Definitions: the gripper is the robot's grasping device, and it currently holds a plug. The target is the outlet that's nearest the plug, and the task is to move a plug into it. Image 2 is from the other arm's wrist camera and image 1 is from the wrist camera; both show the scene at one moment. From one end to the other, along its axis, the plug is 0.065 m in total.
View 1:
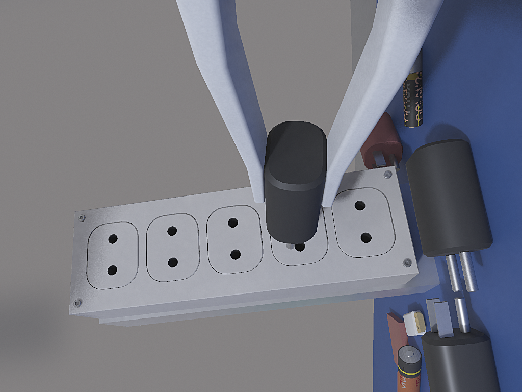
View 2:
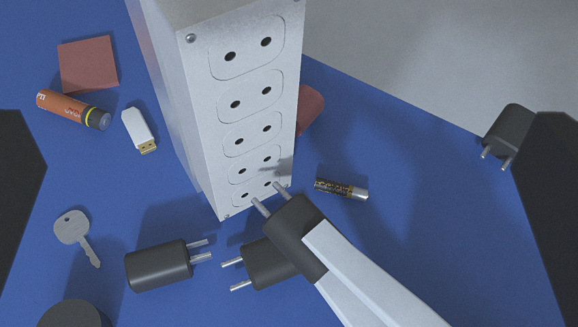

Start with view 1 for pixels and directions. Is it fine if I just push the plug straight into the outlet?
No. Swing the plug's back end 6 deg to the left and 14 deg toward the bottom of the picture, pivoting on its tip. Turn it 10 deg anticlockwise, as seen from its back end. Shift the plug 2.3 mm to the right and 5.2 mm toward the top of the picture. Then slide it straight in.
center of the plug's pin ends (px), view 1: (291, 229)
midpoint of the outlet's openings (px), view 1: (297, 230)
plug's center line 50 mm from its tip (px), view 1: (294, 172)
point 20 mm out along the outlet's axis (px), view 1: (295, 220)
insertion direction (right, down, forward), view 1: [0.14, 0.33, 0.93]
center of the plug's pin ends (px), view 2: (263, 190)
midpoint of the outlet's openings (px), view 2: (254, 165)
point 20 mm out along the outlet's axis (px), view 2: (269, 188)
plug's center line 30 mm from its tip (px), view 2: (295, 224)
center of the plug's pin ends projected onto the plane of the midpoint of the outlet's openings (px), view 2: (248, 166)
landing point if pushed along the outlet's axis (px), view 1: (293, 239)
